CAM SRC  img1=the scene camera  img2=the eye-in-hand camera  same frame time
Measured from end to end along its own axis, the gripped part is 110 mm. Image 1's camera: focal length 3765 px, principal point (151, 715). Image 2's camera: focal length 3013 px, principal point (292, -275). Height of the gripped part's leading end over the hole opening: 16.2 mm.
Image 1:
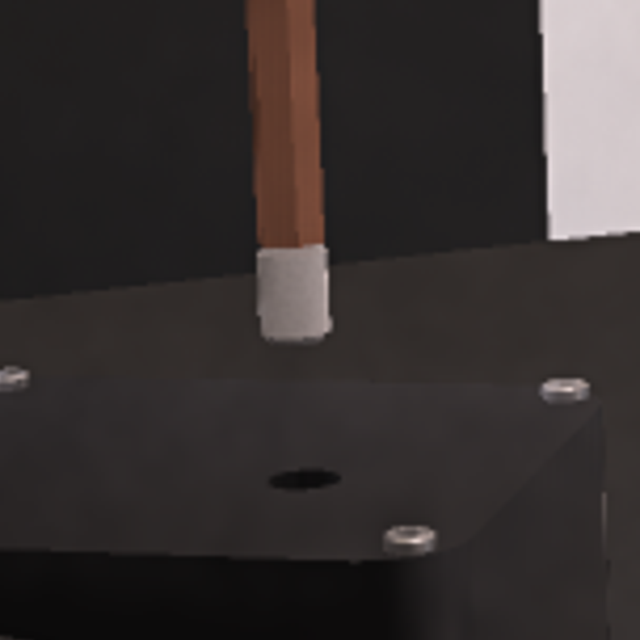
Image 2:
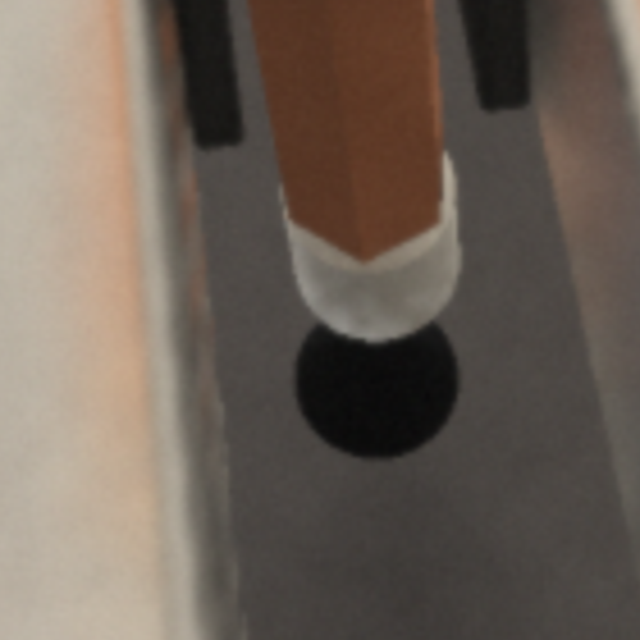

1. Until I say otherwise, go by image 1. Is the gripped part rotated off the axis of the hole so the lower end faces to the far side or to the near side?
Near side
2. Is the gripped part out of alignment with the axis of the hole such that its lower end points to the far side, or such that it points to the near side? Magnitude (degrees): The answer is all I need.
Near side, 2°
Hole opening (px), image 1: (304, 479)
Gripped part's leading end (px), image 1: (295, 340)
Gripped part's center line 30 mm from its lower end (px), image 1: (282, 70)
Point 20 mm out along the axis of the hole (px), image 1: (294, 306)
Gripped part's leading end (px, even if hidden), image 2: (377, 268)
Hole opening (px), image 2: (376, 378)
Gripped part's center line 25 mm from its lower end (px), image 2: (350, 50)
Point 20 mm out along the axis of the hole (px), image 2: (369, 240)
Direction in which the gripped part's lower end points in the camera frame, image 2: [0.07, 0.50, 0.86]
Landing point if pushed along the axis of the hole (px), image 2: (382, 376)
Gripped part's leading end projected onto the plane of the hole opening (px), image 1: (303, 480)
